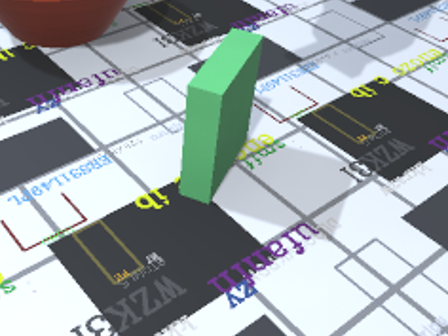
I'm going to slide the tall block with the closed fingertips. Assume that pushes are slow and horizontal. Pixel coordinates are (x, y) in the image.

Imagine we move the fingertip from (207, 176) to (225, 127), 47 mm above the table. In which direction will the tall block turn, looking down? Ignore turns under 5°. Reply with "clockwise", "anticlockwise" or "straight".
straight
